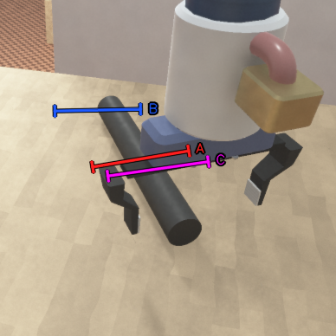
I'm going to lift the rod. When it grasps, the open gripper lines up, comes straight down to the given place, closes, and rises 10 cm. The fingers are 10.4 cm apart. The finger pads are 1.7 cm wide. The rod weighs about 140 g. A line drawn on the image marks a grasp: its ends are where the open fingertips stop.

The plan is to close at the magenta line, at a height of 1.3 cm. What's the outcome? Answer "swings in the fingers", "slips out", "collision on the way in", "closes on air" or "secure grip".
secure grip
